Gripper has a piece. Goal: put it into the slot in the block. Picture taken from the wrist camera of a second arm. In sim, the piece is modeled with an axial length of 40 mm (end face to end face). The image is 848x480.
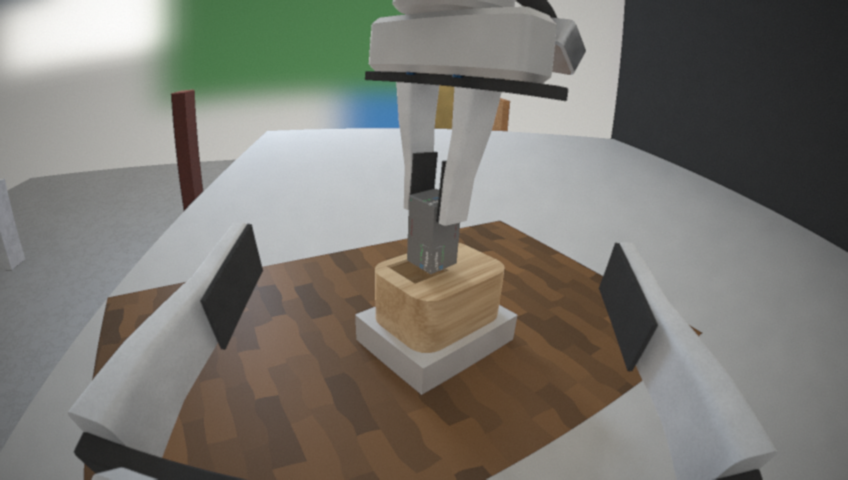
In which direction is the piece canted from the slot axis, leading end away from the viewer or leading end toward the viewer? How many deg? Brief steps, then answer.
If it were straight, the piece would be seen about 63° from end-on
It's seen about 61° from end-on
Its top leans 63 - 61 = 2° toward the viewer, so its leading end points away from the viewer
So: 2° away
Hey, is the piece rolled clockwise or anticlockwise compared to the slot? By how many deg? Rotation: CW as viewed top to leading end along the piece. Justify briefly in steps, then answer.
Across its leading end, its midline runs from [419, 267] to [443, 258]
Matched to the slot, that would run from [419, 267] to [443, 258]
So it's rolled about 0°
So: 0°
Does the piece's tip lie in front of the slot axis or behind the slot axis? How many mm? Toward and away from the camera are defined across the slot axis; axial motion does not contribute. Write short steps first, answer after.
Leading end at [431, 263], slot at [417, 268]
Gap along the axis ≈ 4.5 mm
Pushed straight in, it lands at [431, 269]
Its miss has a component of 0.9 px toward the viewer
Scale that way ≈ 0.8 px/mm
Offset = 0.9 / 0.8 = 1.1 mm
So: 1.1 mm in front
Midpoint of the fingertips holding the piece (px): [434, 214]
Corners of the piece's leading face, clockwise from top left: [409, 261], [432, 252], [454, 264], [430, 274]
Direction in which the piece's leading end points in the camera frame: [-0.04, 0.90, 0.43]
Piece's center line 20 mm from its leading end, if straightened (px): [433, 230]
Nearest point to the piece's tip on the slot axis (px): [417, 261]
